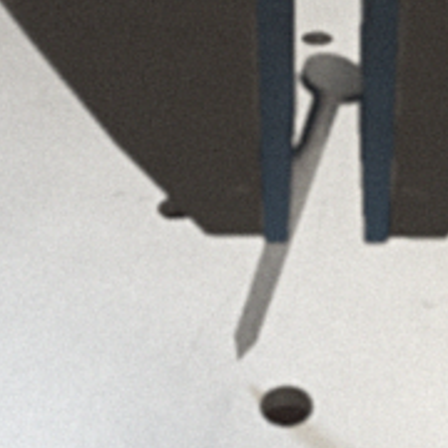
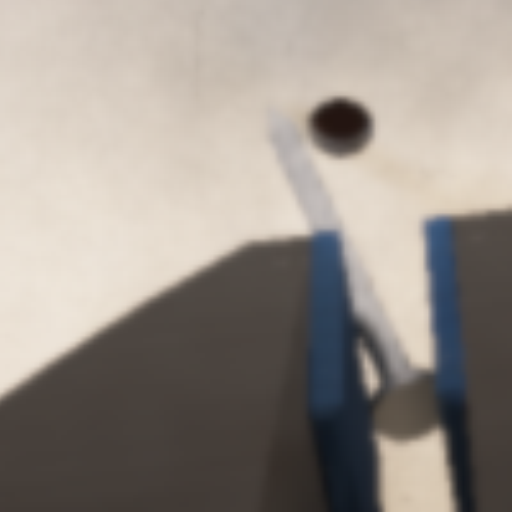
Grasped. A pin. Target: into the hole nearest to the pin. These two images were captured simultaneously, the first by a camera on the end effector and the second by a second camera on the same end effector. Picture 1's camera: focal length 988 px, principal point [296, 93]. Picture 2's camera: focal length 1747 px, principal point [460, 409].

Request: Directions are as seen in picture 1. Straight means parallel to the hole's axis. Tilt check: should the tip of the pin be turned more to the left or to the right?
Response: right

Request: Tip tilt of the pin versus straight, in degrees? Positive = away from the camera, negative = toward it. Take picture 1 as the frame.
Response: +8°

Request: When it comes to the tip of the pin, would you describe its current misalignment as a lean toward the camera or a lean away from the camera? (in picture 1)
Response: Away

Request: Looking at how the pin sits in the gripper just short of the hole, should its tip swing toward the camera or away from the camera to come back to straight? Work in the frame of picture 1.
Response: Its tip should swing 8° toward the camera.

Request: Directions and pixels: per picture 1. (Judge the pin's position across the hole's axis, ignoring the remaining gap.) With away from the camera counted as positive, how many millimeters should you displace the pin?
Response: -3.5 mm

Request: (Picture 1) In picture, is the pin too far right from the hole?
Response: No

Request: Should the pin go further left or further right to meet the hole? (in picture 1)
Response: right
